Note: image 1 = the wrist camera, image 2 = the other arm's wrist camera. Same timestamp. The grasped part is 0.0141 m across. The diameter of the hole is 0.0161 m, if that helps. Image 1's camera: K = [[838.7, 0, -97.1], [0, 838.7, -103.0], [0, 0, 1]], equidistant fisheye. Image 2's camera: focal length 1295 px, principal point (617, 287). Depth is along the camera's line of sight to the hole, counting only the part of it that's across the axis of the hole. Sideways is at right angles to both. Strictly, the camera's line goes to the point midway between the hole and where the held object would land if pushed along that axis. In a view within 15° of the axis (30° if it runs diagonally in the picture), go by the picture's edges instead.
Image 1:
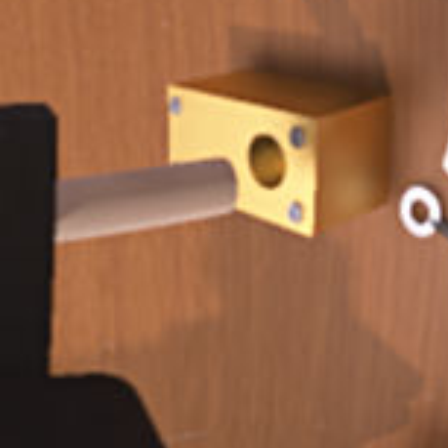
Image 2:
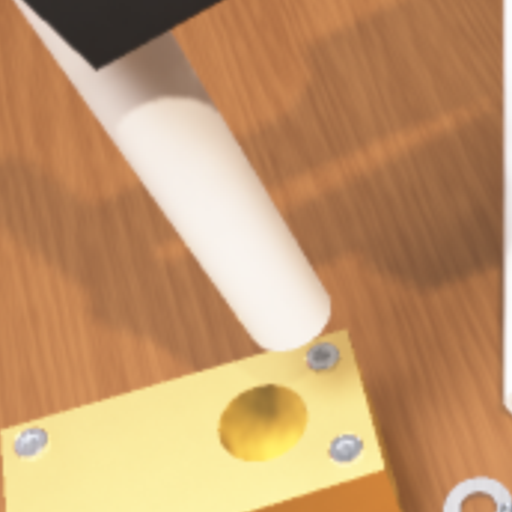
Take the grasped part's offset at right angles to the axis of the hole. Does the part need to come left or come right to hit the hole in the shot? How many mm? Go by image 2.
Left, 11.5 mm
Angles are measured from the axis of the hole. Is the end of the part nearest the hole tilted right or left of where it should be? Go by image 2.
right
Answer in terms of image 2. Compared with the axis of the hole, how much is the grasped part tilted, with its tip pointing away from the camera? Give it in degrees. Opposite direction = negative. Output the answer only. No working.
-4.0
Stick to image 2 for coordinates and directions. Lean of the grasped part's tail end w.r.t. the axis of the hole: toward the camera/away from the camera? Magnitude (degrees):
4.0° away
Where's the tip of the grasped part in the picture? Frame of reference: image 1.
(223, 184)
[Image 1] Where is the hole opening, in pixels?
(266, 161)
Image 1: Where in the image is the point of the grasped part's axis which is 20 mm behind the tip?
(151, 196)
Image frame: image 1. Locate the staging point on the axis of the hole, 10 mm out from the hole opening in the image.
(239, 169)
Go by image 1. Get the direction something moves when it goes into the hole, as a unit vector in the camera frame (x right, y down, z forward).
[0.95, -0.06, 0.32]
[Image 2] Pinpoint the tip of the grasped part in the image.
(290, 315)
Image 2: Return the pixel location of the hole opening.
(262, 422)
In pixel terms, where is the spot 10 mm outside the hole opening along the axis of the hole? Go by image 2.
(248, 393)
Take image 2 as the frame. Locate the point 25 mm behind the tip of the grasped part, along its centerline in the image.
(229, 221)
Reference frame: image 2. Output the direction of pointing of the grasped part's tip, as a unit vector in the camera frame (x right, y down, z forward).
[0.17, 0.59, 0.79]
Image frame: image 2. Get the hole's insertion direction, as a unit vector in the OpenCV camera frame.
[0.03, 0.59, 0.81]
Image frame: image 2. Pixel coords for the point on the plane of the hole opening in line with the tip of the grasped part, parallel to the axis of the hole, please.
(321, 393)
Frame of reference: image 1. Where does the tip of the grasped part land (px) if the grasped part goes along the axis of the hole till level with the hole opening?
(295, 161)
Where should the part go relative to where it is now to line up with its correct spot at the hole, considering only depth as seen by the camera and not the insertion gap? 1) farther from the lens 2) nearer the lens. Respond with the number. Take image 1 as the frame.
1
